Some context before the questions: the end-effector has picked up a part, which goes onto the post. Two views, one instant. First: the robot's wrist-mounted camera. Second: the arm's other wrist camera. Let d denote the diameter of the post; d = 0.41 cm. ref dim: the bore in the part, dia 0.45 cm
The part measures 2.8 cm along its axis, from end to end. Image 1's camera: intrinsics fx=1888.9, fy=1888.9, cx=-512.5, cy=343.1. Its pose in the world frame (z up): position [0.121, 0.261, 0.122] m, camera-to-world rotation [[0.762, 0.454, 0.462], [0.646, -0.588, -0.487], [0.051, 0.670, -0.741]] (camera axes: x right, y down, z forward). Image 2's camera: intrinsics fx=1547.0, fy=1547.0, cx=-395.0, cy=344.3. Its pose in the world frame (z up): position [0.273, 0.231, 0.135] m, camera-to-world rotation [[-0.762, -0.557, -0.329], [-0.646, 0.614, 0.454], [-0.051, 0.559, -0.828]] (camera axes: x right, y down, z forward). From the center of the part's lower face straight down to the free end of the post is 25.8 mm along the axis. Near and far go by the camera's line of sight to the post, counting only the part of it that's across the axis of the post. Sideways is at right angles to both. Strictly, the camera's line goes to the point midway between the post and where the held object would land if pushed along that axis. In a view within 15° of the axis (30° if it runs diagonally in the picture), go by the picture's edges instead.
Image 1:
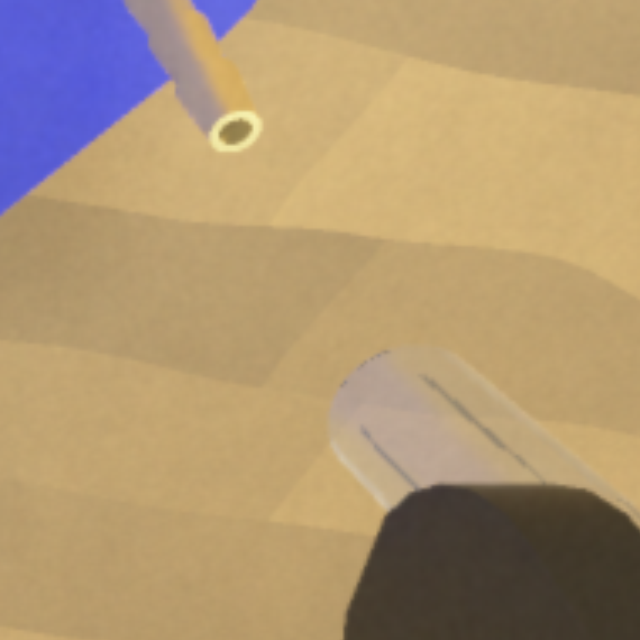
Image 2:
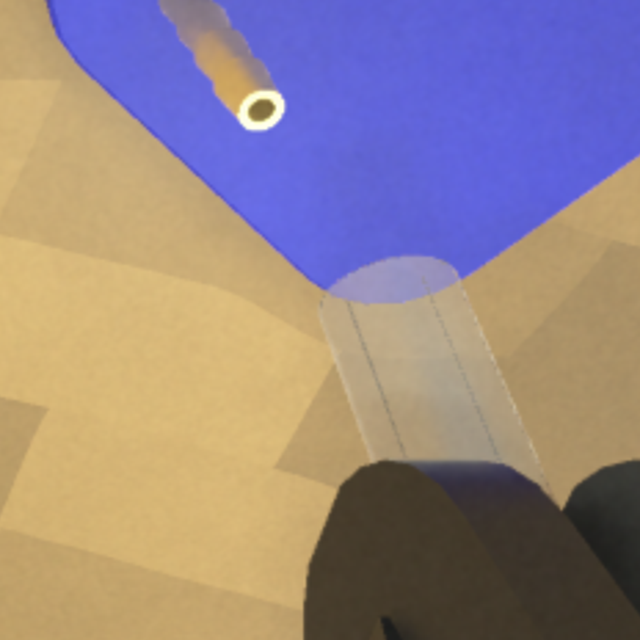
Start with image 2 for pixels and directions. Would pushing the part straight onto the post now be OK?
Not yet. Tilt the part's tail end 10° to the right and 17° toward the viewer, pivoting on its leading end. Then slide it straight on.
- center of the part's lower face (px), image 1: (402, 412)
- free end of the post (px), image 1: (235, 131)
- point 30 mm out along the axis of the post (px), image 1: (434, 470)
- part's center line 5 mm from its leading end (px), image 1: (444, 452)
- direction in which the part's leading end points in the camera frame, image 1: [0.01, -0.38, 0.92]
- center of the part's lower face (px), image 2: (385, 293)
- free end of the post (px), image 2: (261, 110)
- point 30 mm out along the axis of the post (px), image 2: (412, 328)
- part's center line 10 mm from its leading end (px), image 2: (439, 429)
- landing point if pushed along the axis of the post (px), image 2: (260, 112)
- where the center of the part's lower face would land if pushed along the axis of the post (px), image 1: (236, 129)
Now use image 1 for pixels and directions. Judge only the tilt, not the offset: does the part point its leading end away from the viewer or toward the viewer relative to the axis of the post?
away
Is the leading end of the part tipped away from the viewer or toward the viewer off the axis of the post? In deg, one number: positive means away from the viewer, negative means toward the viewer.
18
